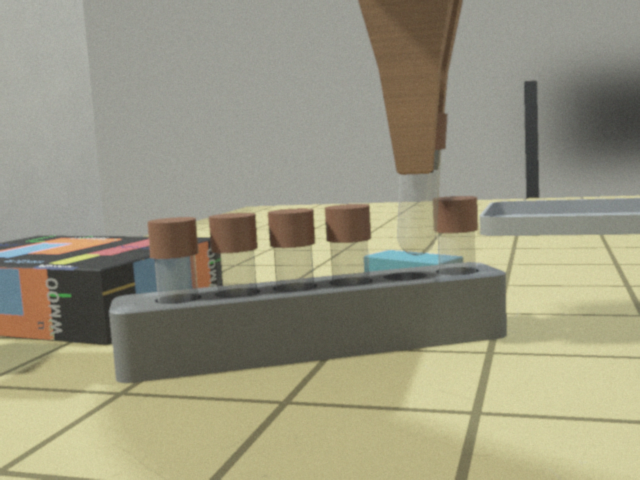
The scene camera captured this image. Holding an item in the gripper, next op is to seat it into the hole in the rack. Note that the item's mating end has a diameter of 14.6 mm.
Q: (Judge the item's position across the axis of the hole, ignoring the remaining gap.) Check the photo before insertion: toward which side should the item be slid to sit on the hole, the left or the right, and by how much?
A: The left, 4.3 mm
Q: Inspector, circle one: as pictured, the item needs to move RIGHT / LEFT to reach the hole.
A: Left
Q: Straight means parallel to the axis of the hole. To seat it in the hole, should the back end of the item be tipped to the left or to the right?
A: left
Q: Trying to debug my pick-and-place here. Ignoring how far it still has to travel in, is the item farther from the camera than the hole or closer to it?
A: Closer
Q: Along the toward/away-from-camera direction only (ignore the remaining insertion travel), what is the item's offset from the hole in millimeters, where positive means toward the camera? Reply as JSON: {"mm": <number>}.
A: {"mm": 13.9}
